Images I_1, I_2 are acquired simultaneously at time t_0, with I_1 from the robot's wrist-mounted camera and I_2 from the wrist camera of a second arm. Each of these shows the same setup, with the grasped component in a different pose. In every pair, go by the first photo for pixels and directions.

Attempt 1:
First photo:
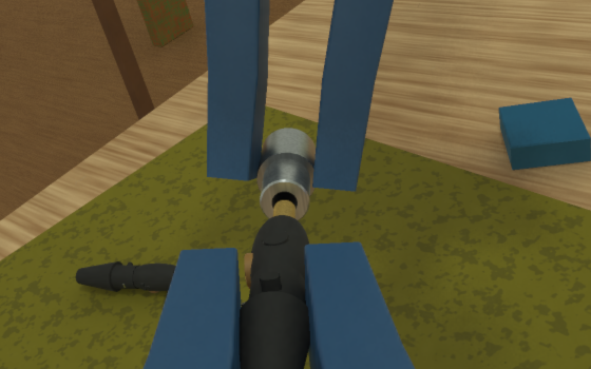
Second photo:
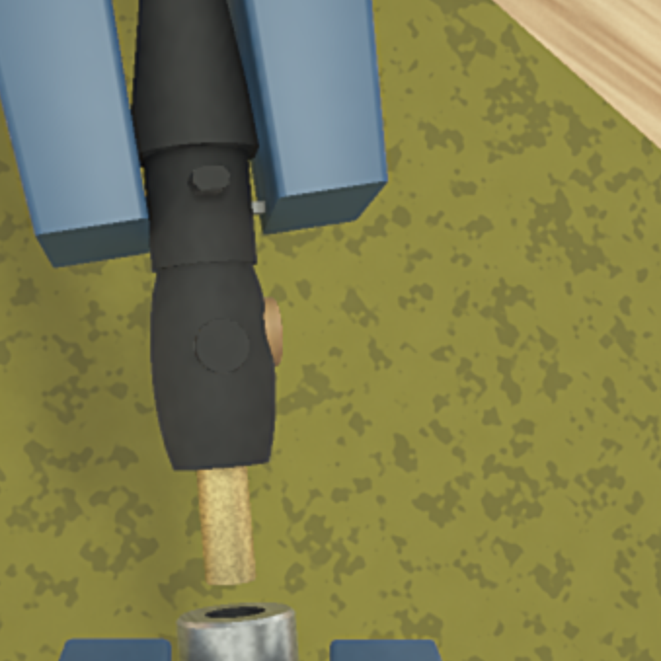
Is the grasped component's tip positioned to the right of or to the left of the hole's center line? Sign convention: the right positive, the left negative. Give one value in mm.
0

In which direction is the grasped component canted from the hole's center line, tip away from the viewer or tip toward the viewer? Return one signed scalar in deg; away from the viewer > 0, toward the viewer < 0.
0
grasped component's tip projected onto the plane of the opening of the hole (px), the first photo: (285,203)
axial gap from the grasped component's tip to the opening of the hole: 3 mm

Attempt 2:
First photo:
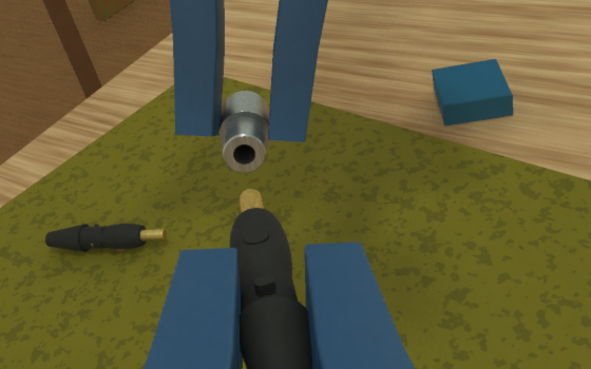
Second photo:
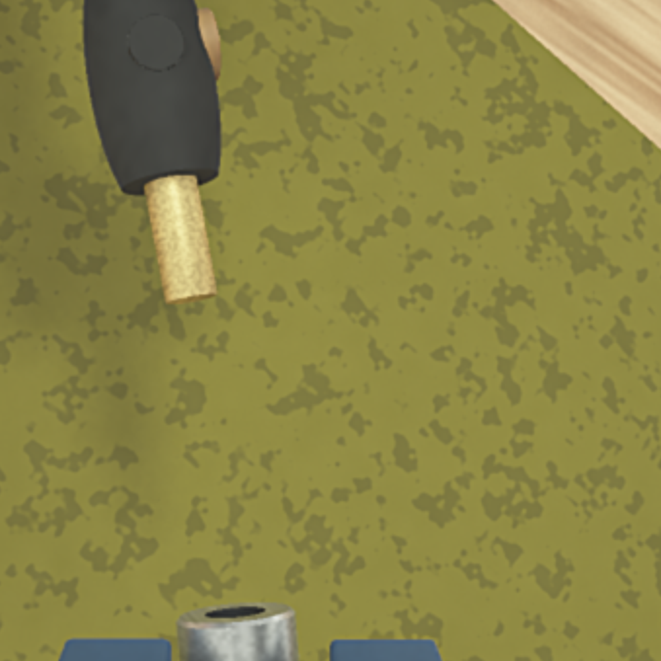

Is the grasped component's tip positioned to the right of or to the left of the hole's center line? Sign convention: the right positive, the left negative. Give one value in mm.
1

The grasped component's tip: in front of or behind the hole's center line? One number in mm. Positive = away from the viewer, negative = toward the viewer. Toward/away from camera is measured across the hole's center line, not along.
-4

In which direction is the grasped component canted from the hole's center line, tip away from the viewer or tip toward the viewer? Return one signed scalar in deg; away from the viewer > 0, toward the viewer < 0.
-3
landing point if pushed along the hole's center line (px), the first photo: (250,140)
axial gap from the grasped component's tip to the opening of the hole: 28 mm

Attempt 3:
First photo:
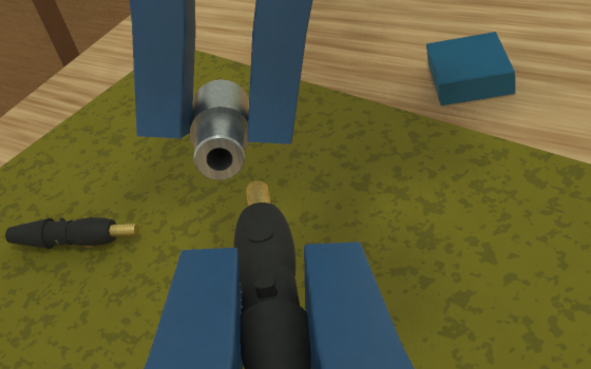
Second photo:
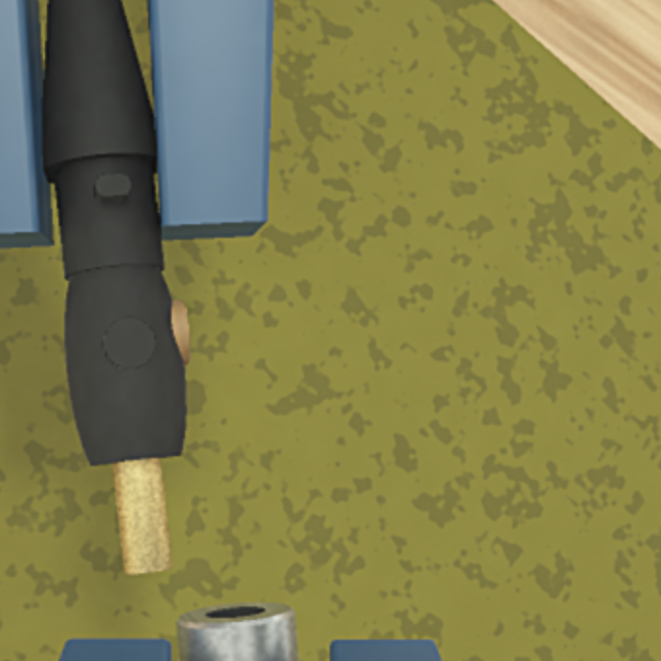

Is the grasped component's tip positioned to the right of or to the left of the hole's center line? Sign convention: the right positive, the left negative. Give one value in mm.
8

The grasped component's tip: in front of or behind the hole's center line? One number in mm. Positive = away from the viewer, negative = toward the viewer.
5

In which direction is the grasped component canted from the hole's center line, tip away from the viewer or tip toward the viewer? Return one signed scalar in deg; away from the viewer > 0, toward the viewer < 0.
-3
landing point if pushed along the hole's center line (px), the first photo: (256,180)
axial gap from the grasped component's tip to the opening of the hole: 4 mm

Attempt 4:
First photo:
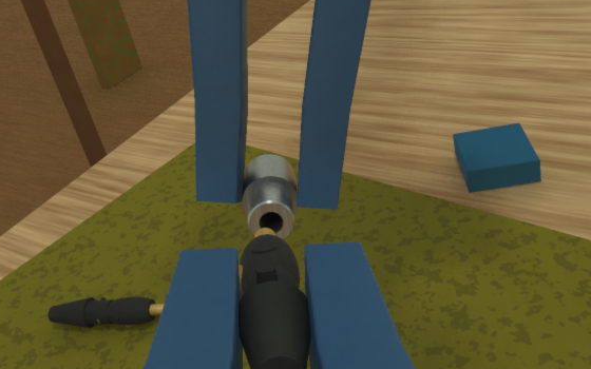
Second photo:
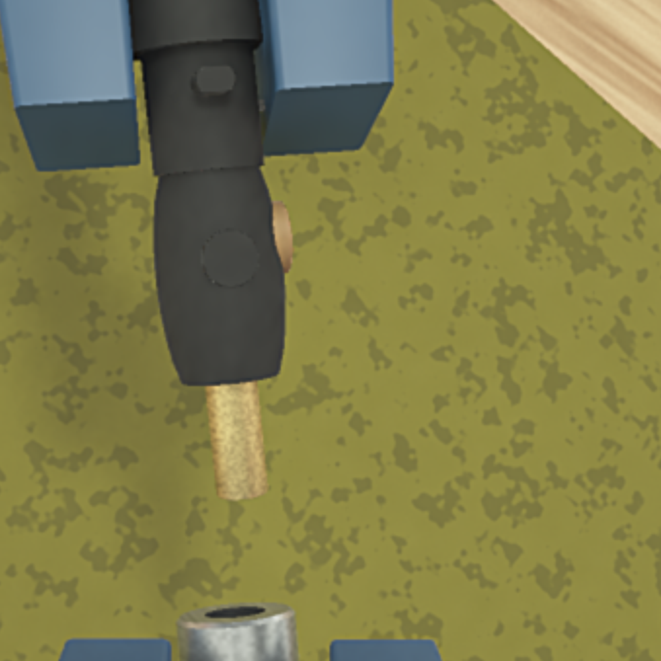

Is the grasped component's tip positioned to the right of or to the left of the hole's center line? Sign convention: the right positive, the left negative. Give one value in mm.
-1

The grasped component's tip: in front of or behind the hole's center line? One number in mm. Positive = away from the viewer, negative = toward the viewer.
-2

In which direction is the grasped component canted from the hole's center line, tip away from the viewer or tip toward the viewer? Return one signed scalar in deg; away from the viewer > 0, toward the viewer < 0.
8
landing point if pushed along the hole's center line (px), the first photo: (264,215)
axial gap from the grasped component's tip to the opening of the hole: 11 mm

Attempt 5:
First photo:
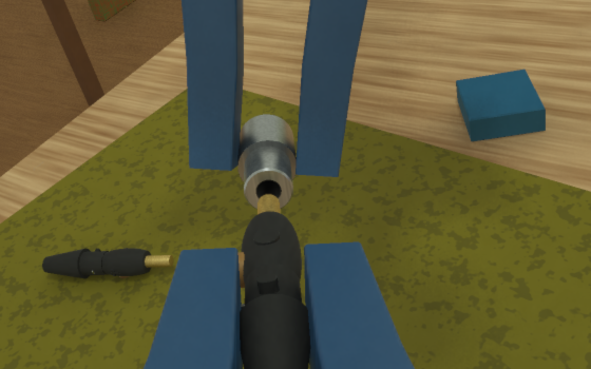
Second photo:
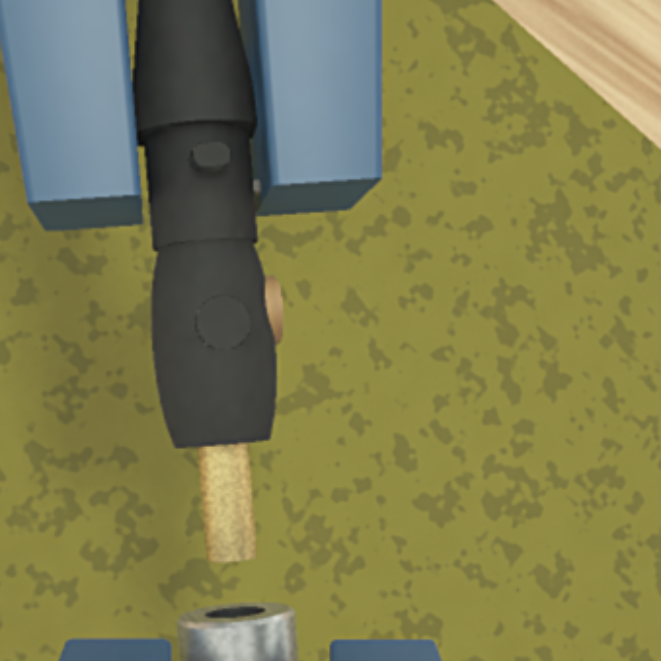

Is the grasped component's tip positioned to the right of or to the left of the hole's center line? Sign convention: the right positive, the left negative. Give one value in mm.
0

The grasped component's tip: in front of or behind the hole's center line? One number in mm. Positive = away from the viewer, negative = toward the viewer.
0

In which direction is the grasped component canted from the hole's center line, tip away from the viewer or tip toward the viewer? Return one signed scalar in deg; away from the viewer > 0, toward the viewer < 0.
0
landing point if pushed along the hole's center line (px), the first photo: (268,192)
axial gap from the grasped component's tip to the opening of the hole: 5 mm

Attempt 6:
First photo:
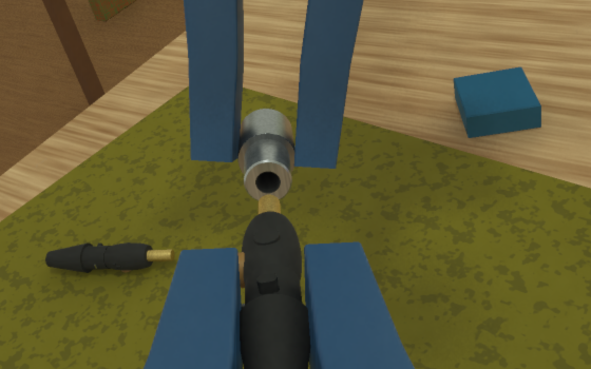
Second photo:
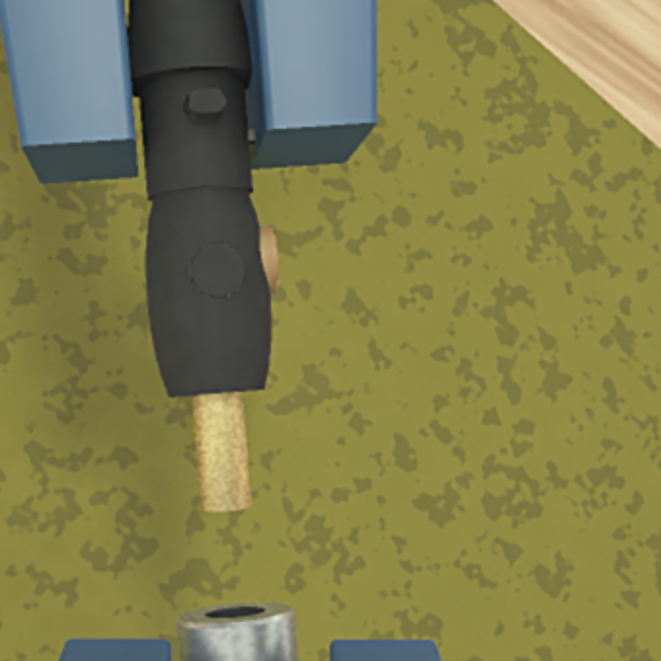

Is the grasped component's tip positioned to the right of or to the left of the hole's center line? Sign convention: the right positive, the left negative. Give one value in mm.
0

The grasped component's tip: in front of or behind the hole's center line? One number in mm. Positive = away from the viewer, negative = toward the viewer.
0

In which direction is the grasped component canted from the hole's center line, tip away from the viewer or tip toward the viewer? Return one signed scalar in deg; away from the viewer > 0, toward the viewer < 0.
0
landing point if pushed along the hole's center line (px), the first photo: (268,182)
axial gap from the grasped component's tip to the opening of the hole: 9 mm
